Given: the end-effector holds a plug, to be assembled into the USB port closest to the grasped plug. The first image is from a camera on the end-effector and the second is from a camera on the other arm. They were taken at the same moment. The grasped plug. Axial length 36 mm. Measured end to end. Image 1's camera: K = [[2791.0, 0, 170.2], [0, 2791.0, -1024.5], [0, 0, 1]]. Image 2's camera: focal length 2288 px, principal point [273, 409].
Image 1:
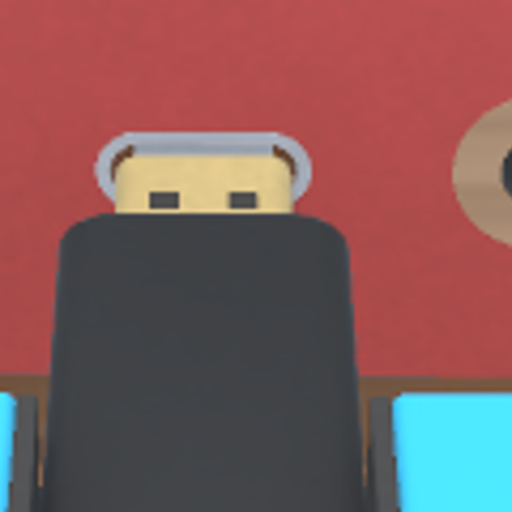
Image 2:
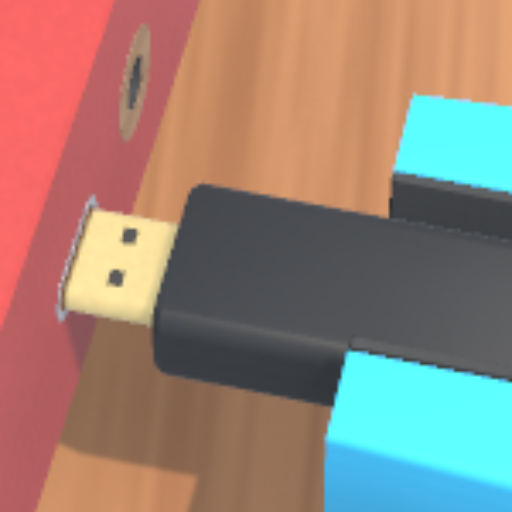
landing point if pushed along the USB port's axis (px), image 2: [76, 258]
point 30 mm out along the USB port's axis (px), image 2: [492, 337]
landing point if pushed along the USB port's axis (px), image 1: [203, 171]
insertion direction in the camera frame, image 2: [-0.97, -0.19, 0.12]
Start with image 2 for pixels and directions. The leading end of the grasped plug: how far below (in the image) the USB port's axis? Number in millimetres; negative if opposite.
0.0
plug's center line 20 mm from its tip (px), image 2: [353, 311]
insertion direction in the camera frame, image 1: [0.01, -0.28, 0.96]
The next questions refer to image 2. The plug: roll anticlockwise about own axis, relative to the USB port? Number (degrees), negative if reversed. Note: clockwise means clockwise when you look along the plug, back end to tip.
0.0
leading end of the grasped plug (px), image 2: [78, 258]
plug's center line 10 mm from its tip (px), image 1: [203, 332]
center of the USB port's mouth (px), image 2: [76, 257]
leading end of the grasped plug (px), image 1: [203, 173]
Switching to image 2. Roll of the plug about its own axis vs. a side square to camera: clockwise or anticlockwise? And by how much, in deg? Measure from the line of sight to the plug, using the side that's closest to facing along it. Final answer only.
32.7° clockwise
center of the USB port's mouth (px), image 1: [203, 170]
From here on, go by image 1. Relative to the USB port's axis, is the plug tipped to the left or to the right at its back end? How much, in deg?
0.0°
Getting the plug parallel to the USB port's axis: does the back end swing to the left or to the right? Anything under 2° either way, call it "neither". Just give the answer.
neither
